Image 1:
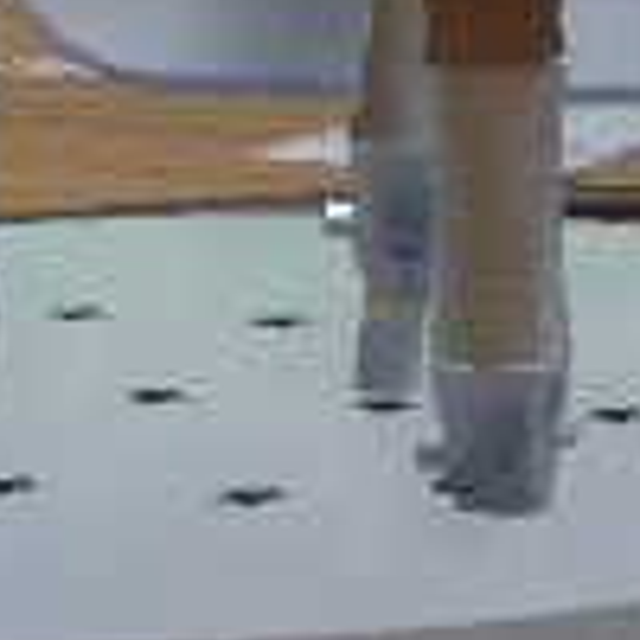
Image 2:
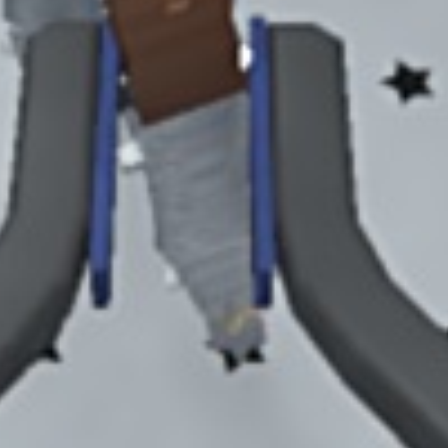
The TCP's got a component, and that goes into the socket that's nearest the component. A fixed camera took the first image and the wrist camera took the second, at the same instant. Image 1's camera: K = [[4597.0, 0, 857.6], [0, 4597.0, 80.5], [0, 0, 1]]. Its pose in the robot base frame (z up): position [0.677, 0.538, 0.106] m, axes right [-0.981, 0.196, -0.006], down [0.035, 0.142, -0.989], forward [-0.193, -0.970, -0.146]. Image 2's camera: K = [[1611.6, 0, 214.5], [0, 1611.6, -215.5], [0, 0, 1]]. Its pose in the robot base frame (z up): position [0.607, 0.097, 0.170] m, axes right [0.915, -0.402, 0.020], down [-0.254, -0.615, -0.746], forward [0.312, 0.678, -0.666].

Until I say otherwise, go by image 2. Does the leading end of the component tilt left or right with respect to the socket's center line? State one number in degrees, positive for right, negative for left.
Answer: +8
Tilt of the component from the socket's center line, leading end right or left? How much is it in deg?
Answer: Right, 8°
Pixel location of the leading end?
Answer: (239, 338)
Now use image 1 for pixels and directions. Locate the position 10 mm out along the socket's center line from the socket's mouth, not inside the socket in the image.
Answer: (380, 286)
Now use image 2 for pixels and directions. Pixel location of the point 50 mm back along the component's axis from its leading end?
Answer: (171, 21)
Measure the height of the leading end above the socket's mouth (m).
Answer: 0.001 m
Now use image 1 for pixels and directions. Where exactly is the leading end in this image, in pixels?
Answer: (381, 390)
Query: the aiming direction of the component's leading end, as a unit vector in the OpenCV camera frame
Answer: [-0.13, 0.98, 0.14]
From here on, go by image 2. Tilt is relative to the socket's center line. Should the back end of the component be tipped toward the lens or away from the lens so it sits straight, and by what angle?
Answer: Away from the lens, 3°
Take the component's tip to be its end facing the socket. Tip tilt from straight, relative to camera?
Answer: 3° away from the camera.
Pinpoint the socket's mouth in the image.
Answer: (238, 344)
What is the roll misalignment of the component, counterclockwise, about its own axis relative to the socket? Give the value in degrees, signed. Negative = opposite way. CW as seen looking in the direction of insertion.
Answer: +19
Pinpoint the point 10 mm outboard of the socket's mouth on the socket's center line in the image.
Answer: (241, 289)
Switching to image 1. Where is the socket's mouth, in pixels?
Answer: (382, 406)
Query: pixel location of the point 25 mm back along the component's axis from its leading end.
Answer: (418, 91)
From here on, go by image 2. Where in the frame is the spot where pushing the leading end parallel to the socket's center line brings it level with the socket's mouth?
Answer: (239, 345)
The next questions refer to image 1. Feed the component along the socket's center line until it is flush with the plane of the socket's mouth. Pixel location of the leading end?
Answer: (382, 405)
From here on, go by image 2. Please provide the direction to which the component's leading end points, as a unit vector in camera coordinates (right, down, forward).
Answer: [0.11, 0.72, 0.69]
